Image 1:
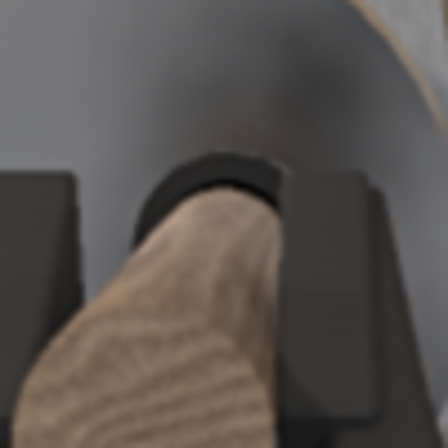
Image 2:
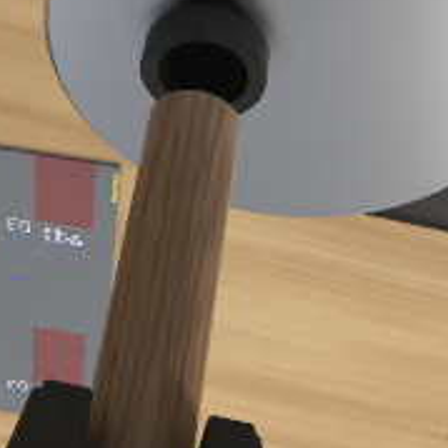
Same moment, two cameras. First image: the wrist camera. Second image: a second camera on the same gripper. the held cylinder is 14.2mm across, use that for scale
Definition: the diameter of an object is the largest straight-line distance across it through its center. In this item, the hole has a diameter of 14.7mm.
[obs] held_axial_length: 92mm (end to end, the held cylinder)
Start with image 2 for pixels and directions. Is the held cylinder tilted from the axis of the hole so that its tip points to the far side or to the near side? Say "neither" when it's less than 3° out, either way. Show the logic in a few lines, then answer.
Tip at (194, 122)
50 mm back along its center line: (144, 407)
If it were straight, that would be at (144, 407)
The difference has a component of 0.0 px to the far side
At about 3.79 px/mm, that's 0.0 / 3.79 = 0.0 mm
Its back end leans asin(0.0 / 50) = 0° that way
So: neither
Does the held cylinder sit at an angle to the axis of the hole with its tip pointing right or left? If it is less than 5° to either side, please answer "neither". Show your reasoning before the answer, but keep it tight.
Tip at (194, 122)
50 mm back along its center line: (144, 407)
If it were straight, that would be at (144, 407)
The difference has a component of 0.0 px left
At about 7.87 px/mm, that's 0.0 / 7.87 = 0.0 mm
Its back end leans asin(0.0 / 50) = 0° that way
So: neither
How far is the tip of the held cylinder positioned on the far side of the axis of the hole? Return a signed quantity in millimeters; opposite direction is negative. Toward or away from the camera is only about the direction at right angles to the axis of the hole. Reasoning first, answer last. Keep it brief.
Tip at (194, 122), hole at (203, 75)
Gap along the axis ≈ 10.7 mm
Pushed straight in, it lands at (203, 74)
Its miss has a component of 1.0 px to the near side
Scale that way ≈ 4.49 px/mm
Offset = 1.0 / 4.49 = 0.2 mm
So: -0.2
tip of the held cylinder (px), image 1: (222, 261)
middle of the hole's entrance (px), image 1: (227, 248)
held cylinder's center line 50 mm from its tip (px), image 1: (191, 329)
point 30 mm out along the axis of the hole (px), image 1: (212, 280)
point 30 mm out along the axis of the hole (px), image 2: (177, 221)
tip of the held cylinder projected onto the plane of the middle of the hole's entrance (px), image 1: (227, 250)
